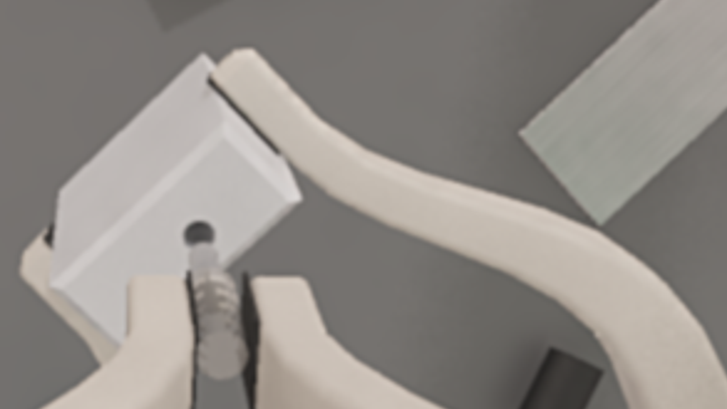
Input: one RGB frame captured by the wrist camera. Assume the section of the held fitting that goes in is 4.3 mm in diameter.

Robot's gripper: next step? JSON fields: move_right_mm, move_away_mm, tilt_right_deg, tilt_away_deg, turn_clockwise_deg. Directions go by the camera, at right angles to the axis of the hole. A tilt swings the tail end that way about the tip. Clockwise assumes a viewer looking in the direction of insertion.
{"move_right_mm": 0.0, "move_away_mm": 0.0, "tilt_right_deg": 0, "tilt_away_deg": 0, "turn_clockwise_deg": 0}
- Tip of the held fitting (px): x=203, y=256
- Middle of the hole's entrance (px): x=199, y=236
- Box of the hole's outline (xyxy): [182, 220, 215, 251]
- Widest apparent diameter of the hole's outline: 33 px
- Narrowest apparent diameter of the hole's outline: 31 px
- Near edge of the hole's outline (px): x=196, y=220
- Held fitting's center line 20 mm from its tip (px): x=213, y=309
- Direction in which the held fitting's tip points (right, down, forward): [0.02, -0.36, 0.93]
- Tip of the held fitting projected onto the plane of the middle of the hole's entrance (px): x=199, y=236
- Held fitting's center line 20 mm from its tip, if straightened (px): x=213, y=309
